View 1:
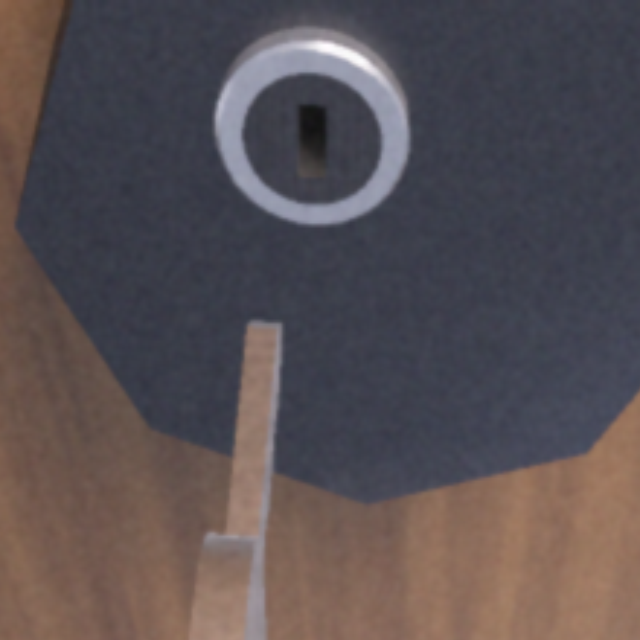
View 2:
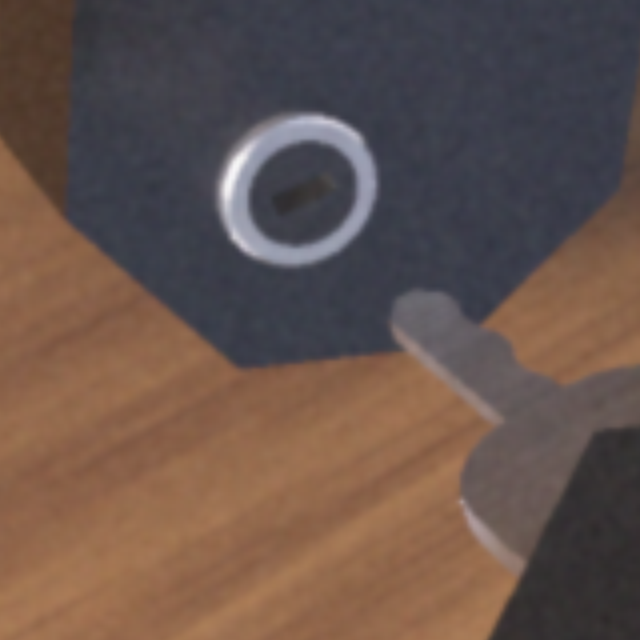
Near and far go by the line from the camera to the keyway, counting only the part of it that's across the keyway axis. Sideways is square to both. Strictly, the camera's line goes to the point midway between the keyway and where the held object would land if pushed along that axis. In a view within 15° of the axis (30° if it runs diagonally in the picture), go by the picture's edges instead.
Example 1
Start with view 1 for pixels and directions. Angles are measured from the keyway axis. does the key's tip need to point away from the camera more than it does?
yes

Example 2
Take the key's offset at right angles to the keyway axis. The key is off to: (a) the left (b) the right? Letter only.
a

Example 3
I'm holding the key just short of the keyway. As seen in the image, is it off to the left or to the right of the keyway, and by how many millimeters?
To the left, 2.8 mm
